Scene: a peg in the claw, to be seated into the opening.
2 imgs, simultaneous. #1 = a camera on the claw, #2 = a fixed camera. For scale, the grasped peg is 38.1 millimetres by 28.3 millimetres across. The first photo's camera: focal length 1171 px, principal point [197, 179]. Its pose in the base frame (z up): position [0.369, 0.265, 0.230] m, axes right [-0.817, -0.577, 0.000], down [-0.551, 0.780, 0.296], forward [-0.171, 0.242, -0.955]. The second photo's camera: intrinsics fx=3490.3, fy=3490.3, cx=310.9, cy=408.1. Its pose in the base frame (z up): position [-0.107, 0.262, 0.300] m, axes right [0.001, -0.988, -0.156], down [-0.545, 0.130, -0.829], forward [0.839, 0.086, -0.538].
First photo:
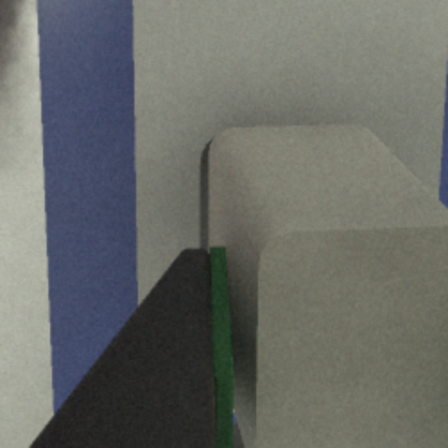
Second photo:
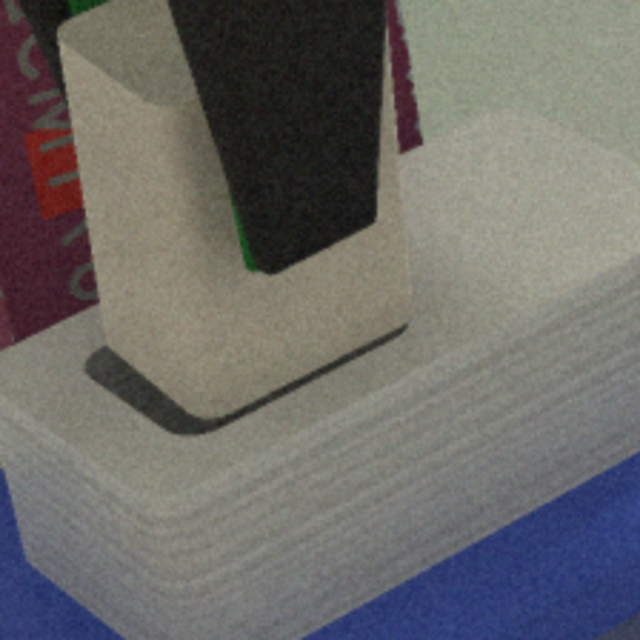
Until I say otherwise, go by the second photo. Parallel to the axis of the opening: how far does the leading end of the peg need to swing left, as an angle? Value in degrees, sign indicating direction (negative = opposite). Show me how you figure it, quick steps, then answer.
Leading end at [258, 324]
10 mm back along its center line: [251, 267]
If it were straight, that would be at [247, 265]
The difference has a component of 3.9 px right
At about 7.09 px/mm, that's 3.9 / 7.09 = 0.6 mm
Its rear end leans asin(0.6 / 10) = 3° that way, so its leading end points left
So: -3
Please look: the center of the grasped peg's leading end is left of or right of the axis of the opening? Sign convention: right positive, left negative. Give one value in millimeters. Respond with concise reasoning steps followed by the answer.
Leading end at [258, 324], opening at [246, 343]
Gap along the axis ≈ 1.8 mm
Pushed straight in, it lands at [261, 334]
Its miss has a component of 16.0 px right
Scale that way ≈ 7.0 px/mm
Offset = 16.0 / 7.0 = 2.3 mm
So: +2.3
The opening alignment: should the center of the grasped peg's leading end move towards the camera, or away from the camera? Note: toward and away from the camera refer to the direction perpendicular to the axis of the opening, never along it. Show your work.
The second photo: leading end at [258, 324], opening at [246, 343]
The first photo: leading end at [291, 234], opening at [291, 246]
Let g be the gap along the axis, d the offset away from the second photo's camera, and s the offset to the right in the second photo
s ≈ 2.3 mm
In the second photo it looks 2.2 mm out along the axis: 0.85 g + 0.52 d = 2.2
In the first photo it looks -1.9 mm out along the axis: 0.36 g - 0.62 d - 0.7 s = -1.9
Solving: g = 1.7 mm, d = 1.5 mm
So: Towards
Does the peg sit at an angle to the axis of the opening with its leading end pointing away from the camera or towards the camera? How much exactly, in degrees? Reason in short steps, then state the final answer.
Leading end at [258, 324]
10 mm back along its center line: [251, 267]
If it were straight, that would be at [247, 265]
The difference has a component of 3.3 px towards the camera
At about 3.55 px/mm, that's 3.3 / 3.55 = 0.9 mm
Its rear end leans asin(0.9 / 10) = 5° that way, so its leading end points away from the camera
So: Away, 5 degrees
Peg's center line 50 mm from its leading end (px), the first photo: [363, 365]
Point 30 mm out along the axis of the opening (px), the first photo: [306, 317]
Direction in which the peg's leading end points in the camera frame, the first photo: [-0.11, -0.29, 0.95]
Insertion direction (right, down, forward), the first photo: [0.00, -0.30, 0.96]
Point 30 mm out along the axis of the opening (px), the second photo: [210, 160]
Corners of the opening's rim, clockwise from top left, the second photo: [69, 363], [300, 248], [425, 322], [187, 445]
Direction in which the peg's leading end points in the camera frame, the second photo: [0.09, 0.78, 0.61]
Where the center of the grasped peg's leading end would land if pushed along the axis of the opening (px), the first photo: [290, 231]
